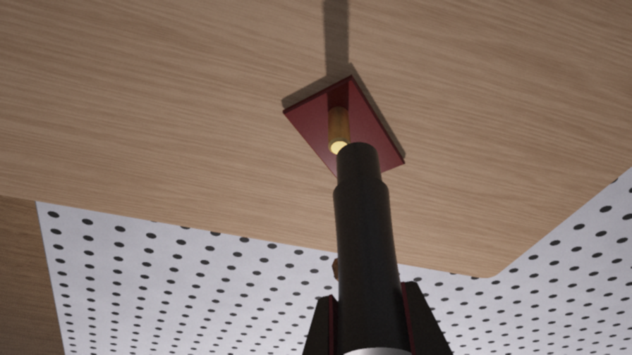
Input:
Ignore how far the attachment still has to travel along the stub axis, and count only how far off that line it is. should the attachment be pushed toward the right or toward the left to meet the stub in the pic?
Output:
toward the left
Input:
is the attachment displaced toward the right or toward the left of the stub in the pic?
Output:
toward the right
